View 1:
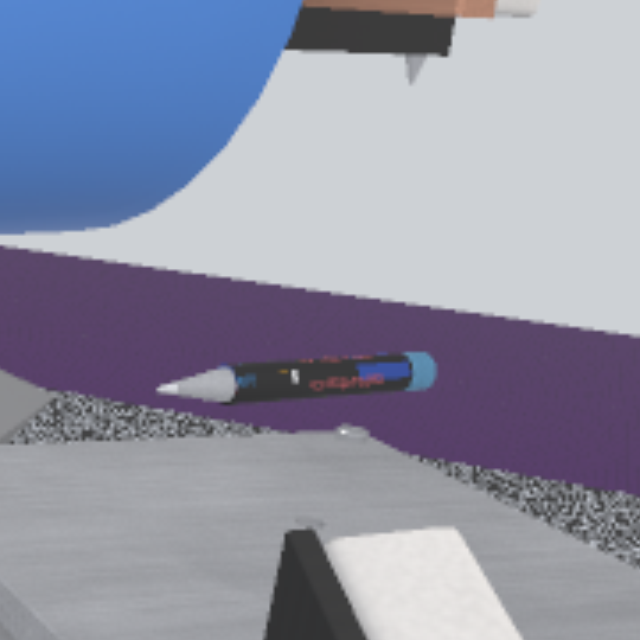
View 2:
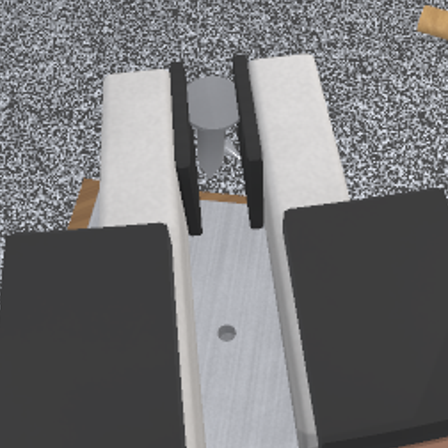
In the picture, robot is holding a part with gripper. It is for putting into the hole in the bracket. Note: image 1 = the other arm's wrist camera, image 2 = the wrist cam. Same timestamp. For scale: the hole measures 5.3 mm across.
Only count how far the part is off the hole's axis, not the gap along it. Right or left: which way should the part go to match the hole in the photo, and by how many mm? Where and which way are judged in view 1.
Left, 3.6 mm

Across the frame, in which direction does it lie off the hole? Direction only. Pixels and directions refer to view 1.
right

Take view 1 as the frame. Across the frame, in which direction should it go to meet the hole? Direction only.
left

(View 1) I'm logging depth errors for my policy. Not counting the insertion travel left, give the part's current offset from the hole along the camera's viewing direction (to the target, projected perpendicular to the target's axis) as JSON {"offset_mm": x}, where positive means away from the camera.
{"offset_mm": 2.5}

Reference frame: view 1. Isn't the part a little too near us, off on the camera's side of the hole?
No

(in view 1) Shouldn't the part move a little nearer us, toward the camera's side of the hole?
Yes
